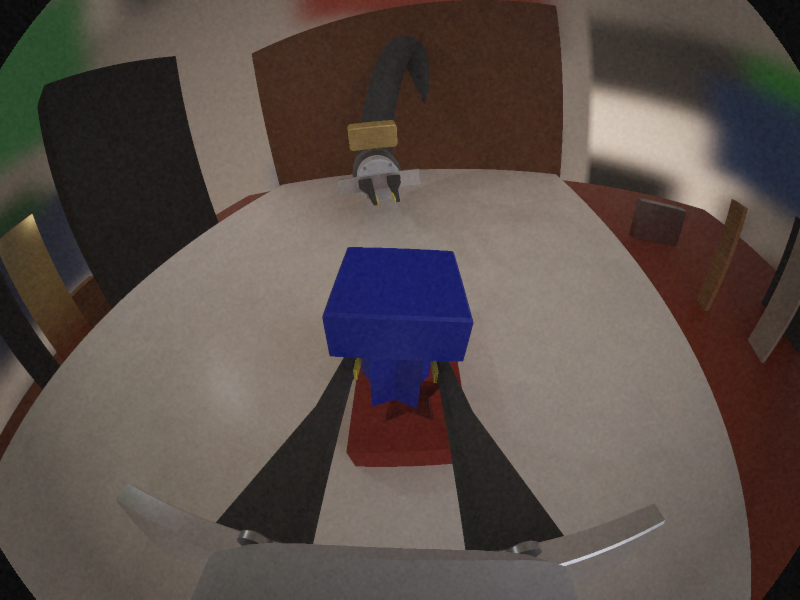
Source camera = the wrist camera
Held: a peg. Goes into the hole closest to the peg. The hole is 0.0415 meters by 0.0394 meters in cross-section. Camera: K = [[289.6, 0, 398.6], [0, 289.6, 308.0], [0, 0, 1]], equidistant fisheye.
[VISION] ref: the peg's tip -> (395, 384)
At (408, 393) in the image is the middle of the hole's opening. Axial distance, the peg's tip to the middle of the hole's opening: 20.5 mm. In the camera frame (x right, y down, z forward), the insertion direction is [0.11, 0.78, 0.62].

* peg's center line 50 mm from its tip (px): (398, 305)
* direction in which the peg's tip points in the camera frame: [-0.03, 0.78, 0.62]
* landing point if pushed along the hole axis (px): (399, 405)

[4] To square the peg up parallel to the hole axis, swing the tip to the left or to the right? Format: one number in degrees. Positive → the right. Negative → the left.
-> 8

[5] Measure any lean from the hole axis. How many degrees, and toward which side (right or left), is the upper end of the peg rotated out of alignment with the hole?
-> 8° to the right

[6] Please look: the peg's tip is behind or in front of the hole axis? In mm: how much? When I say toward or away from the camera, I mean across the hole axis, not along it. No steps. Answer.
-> in front, 7 mm

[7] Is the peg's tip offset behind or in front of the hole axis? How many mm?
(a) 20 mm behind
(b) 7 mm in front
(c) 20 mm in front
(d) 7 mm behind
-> b
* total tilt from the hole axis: 8°
